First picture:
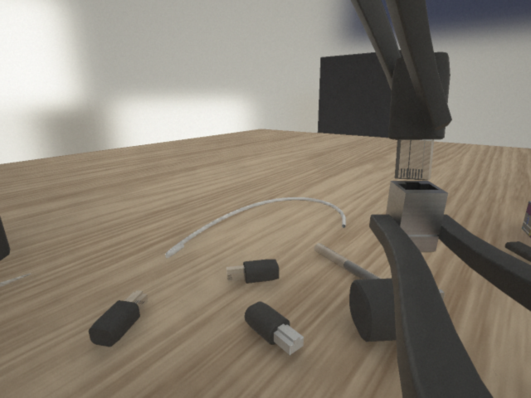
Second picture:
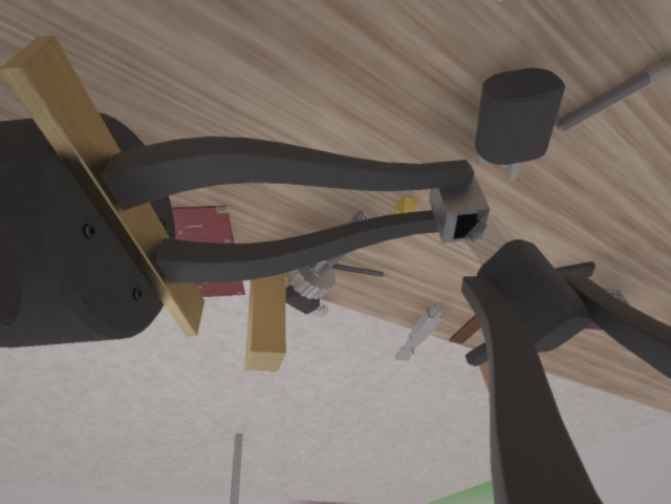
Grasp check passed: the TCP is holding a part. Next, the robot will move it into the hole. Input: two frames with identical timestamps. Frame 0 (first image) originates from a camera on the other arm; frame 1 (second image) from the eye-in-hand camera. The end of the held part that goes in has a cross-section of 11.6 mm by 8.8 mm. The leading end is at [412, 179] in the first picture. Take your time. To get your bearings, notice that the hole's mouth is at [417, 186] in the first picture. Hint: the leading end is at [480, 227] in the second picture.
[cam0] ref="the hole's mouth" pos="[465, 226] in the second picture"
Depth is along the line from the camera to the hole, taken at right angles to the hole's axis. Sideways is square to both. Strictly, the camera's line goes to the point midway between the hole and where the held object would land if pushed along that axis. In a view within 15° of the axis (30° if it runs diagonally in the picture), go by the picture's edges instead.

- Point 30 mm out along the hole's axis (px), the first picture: [432, 101]
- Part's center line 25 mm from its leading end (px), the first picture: [417, 111]
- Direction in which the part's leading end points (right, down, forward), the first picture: [-0.02, 0.99, 0.14]
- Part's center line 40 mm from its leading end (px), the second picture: [553, 325]
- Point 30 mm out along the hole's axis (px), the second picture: [492, 297]
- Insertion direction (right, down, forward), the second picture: [-0.05, -0.74, 0.67]
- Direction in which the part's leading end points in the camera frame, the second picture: [-0.27, -0.71, 0.65]
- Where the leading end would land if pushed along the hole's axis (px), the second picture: [479, 225]
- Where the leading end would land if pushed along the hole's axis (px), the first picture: [411, 182]

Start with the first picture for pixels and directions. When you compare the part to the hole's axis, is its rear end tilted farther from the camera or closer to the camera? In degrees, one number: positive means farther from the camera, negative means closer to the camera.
11.9

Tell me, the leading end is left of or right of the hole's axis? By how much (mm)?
Left, 2.2 mm

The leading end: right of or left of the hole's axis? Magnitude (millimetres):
Left, 2.2 mm

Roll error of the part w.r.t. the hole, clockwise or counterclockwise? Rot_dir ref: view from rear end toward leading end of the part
Clockwise

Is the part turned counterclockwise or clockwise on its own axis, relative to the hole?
Clockwise

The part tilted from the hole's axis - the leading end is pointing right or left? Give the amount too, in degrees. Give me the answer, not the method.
Right, 4.7°

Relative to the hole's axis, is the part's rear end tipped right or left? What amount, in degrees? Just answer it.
Left, 4.7°

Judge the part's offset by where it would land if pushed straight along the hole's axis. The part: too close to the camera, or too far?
Too far
